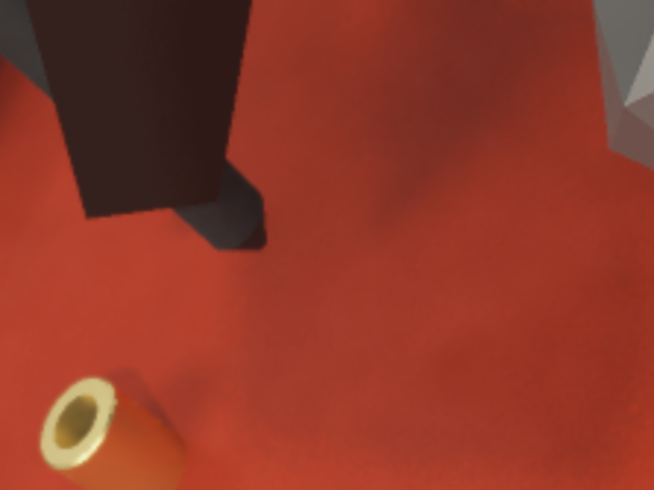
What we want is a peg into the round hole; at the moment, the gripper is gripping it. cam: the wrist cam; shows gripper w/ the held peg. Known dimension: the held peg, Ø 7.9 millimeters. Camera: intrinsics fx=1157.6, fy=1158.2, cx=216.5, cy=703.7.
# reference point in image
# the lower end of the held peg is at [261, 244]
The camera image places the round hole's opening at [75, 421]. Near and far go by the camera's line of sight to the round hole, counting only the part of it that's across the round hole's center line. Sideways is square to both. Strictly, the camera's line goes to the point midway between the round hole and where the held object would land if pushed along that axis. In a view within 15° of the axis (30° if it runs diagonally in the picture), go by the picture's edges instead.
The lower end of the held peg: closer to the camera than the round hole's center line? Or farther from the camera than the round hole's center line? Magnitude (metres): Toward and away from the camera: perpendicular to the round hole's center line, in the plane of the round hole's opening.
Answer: 0.0135 m closer

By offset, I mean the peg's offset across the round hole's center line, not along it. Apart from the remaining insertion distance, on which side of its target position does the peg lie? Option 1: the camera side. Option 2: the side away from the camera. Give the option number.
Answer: 1

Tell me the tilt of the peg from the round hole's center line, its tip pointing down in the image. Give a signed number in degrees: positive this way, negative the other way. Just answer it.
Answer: -2

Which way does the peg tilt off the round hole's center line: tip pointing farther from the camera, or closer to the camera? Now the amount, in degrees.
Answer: 0°

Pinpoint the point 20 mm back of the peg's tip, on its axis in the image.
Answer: [146, 133]

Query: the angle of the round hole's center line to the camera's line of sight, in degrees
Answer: 57

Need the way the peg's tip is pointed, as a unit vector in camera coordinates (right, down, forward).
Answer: [0.63, 0.30, 0.71]

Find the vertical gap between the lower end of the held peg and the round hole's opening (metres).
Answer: 0.0032

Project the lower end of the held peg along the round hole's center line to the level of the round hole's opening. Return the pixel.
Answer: [277, 260]

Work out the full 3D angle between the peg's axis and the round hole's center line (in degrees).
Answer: 2
